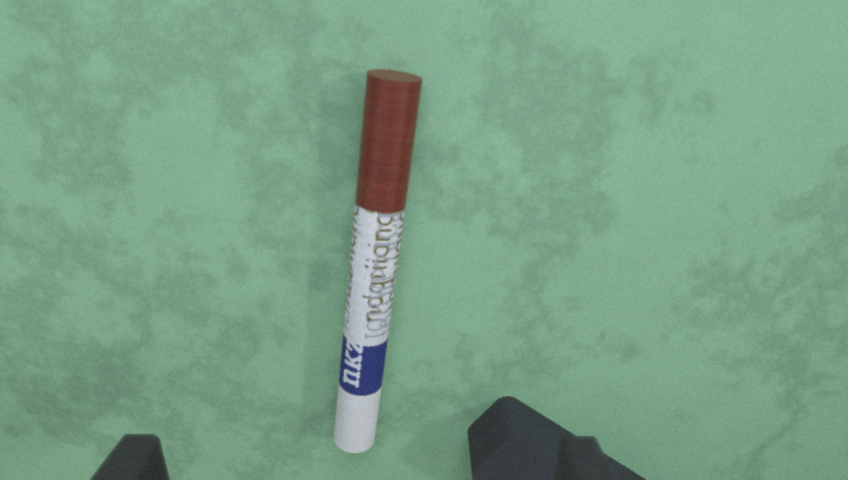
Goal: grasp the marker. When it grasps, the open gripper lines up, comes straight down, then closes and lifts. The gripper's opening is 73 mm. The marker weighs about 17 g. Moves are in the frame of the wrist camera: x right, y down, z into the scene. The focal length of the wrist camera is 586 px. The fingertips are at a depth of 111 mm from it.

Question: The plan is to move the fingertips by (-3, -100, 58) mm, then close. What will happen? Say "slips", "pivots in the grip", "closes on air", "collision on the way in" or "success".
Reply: success
